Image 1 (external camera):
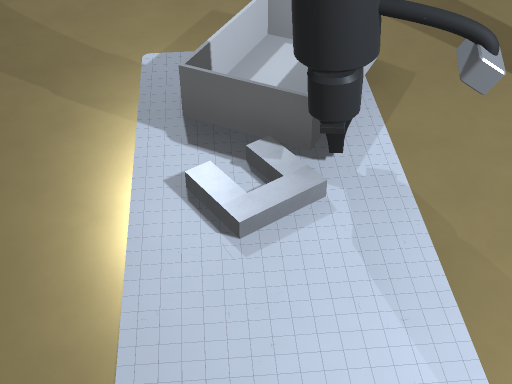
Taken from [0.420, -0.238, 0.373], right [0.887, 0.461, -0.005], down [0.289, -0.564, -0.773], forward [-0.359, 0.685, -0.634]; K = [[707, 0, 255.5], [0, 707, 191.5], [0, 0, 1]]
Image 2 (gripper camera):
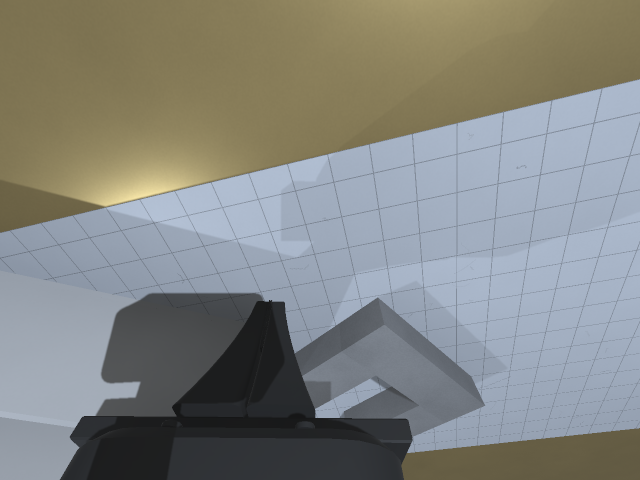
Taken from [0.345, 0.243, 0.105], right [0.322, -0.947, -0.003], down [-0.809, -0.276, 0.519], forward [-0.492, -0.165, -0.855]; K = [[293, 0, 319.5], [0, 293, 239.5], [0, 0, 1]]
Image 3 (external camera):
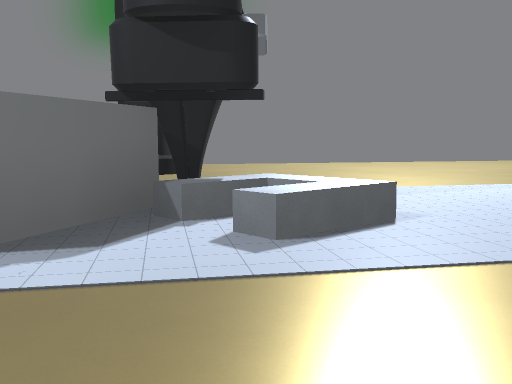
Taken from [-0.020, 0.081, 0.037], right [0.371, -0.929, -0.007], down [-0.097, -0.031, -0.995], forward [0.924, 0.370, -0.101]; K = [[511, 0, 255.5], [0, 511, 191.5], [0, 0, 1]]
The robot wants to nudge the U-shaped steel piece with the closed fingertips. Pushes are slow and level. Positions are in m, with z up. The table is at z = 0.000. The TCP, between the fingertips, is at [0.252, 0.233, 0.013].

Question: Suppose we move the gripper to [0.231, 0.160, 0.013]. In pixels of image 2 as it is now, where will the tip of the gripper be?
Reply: [402, 371]

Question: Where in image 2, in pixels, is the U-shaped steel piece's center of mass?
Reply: [381, 382]

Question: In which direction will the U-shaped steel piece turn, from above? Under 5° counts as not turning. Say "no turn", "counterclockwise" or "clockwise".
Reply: clockwise

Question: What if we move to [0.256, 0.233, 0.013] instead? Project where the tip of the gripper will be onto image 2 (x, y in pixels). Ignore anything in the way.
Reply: [274, 303]
